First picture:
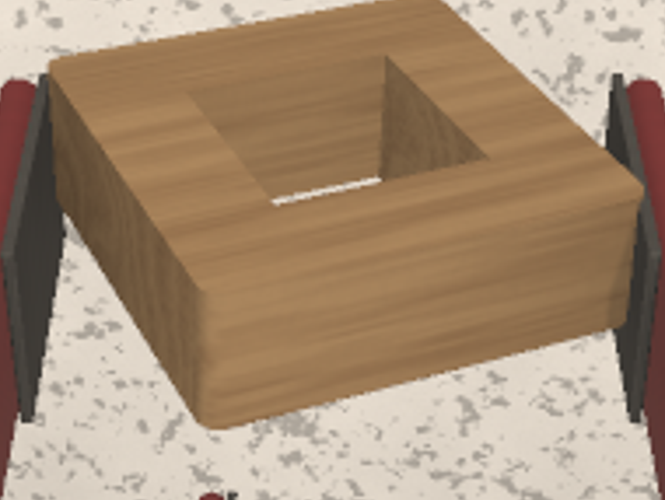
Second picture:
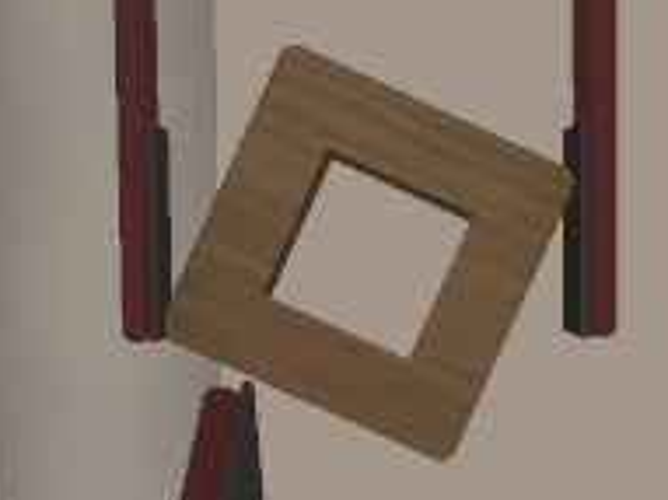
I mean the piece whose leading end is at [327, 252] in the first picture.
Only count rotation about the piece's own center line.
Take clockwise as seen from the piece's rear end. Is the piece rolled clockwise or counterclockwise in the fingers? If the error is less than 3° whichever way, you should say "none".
counterclockwise

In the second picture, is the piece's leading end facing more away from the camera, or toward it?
toward
